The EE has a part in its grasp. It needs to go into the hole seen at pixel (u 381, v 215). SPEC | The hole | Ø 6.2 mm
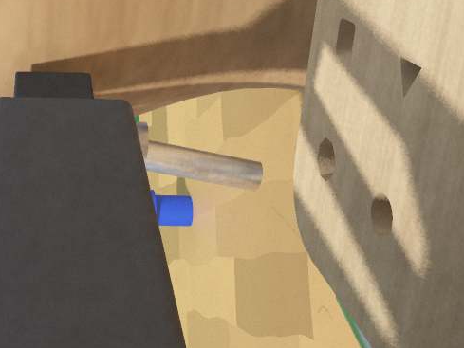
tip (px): (256, 176)
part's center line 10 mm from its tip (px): (204, 166)
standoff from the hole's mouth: 5.8 mm
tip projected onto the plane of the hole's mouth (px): (287, 177)

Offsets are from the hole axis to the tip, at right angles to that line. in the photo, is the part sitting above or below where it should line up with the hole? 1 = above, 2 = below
1

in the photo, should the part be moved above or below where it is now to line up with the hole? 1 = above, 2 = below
2

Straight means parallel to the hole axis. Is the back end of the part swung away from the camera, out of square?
No

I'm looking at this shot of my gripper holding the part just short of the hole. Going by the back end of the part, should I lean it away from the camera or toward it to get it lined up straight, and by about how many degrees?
Away from the camera, 4°

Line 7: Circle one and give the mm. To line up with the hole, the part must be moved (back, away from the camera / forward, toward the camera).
Forward, toward the camera, 36.3 mm

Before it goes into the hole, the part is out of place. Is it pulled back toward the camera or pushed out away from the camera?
Pushed out
